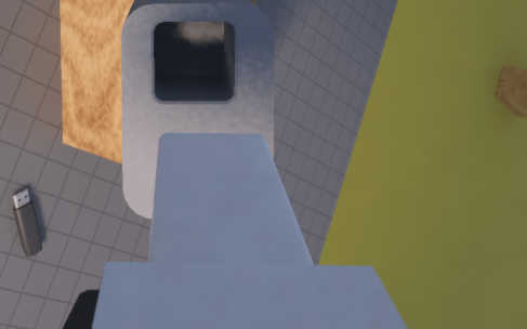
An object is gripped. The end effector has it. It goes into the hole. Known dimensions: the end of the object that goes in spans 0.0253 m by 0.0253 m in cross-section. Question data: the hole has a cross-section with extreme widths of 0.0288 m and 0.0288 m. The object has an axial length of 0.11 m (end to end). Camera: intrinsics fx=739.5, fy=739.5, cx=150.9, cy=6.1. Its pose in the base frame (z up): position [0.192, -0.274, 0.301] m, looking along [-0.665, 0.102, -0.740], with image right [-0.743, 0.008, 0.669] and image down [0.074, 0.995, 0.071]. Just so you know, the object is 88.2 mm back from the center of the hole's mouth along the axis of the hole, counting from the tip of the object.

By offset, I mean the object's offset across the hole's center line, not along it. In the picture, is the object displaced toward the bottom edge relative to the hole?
Yes
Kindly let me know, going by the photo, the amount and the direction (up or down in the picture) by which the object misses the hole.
Down, 13.6 mm
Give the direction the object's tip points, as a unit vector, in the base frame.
[-0.70, -0.02, -0.72]
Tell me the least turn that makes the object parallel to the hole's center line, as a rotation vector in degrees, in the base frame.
[1, -1, -1]
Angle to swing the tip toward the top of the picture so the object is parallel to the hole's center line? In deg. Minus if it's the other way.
-1
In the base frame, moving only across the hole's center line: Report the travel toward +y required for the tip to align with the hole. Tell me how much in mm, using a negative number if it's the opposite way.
-13.6
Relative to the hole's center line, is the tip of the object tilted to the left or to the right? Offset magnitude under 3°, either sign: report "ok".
ok
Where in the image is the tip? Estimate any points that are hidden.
[211, 183]
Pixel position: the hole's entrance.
[194, 62]
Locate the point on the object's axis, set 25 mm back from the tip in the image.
[216, 227]
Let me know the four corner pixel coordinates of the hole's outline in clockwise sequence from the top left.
[153, 22], [235, 21], [234, 101], [154, 102]
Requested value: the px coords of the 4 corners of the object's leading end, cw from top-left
[162, 134], [262, 135], [260, 231], [161, 230]
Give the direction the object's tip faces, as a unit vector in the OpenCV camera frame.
[0.04, -0.12, 0.99]
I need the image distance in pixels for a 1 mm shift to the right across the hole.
2.8
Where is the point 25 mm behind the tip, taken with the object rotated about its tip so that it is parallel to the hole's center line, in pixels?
[219, 225]
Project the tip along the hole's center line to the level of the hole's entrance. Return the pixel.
[195, 99]
